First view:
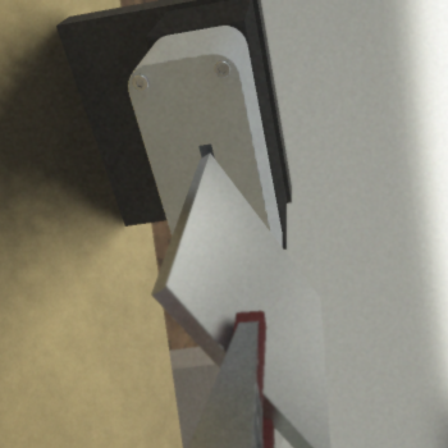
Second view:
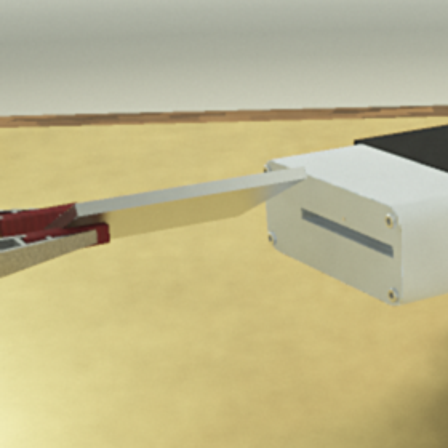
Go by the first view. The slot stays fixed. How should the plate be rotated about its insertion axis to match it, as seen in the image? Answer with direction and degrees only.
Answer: clockwise 25 degrees
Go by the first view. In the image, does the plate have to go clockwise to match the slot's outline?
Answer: Yes.
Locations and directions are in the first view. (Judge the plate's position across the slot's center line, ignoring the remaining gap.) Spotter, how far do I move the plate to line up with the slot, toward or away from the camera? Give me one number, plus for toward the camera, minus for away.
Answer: -14.2 mm
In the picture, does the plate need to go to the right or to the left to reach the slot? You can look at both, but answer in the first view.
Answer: It needs to go to the left.
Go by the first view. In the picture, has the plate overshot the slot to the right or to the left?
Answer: It has overshot to the right.
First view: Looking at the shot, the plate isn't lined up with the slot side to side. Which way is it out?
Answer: Right
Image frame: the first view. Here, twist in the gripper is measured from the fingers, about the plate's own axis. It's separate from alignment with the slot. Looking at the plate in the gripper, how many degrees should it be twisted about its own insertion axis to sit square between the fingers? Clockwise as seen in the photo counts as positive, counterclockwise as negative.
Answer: 29°
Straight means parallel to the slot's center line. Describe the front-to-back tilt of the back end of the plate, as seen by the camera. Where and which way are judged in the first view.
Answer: Leaning toward the camera
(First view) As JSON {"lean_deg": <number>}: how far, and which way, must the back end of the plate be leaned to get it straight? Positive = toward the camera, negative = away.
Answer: {"lean_deg": -2}
